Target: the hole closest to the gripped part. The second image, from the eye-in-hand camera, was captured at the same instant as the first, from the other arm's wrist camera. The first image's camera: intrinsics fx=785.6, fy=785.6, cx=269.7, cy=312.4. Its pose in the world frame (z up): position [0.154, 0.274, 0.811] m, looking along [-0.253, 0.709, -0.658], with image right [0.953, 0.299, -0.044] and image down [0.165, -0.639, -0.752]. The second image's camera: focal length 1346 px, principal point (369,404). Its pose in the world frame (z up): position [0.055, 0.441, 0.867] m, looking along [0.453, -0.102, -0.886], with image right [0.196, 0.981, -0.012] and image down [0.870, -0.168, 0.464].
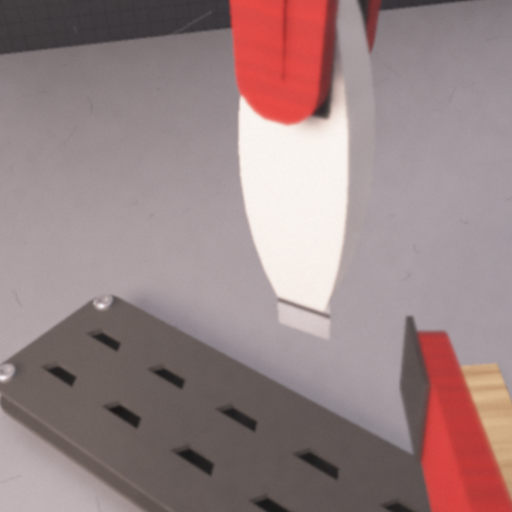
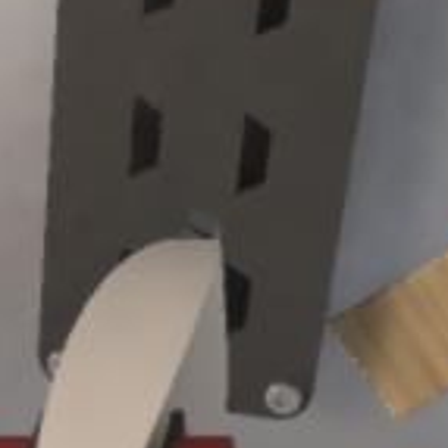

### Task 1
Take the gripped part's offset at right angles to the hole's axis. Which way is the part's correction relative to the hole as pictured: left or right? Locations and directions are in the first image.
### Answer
Right
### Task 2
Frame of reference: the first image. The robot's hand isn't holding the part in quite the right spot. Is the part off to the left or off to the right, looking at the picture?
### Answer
It's off to the left.
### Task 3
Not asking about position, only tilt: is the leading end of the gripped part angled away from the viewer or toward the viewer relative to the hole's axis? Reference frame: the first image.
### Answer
away
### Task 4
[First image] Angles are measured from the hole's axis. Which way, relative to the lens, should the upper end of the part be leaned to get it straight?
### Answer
Away from the lens
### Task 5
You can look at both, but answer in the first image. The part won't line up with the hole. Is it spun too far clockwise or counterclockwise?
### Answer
It's spun 10° too far counterclockwise.
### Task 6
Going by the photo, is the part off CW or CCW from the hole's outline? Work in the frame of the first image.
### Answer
It's off 10° CCW.
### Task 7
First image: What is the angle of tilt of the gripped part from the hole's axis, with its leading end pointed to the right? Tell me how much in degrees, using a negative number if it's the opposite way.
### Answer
-1
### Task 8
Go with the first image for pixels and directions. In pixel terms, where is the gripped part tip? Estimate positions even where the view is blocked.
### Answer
(306,326)
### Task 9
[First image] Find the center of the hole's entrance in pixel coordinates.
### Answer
(319,461)
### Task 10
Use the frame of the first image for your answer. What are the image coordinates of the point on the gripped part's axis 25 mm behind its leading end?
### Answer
(307,242)
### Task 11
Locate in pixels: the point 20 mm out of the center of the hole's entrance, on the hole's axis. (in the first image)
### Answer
(319,412)
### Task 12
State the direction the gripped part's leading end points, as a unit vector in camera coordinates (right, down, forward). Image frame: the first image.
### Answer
[0.03, 0.72, 0.70]
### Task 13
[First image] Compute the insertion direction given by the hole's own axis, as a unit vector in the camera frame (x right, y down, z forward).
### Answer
[0.04, 0.75, 0.66]
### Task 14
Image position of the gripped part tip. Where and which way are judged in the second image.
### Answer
(210,247)
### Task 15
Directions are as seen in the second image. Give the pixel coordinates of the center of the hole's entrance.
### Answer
(254,156)
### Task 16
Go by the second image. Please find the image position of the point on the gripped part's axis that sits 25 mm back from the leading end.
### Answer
(179,325)
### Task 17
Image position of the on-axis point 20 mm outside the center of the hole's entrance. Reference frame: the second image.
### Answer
(243,193)
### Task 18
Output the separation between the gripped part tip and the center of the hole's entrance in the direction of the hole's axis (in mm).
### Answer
50
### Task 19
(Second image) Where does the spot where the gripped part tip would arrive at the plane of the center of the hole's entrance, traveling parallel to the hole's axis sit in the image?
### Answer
(244,144)
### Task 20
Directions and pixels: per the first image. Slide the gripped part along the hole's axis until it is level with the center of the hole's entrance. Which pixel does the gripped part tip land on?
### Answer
(309,462)
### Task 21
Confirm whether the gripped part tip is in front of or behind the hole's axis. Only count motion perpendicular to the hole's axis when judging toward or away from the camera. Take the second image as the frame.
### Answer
in front
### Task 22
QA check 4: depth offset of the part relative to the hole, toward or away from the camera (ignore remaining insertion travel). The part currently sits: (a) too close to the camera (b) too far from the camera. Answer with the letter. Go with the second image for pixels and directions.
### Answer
a
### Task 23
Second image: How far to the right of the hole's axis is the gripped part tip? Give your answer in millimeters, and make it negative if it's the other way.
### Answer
-2
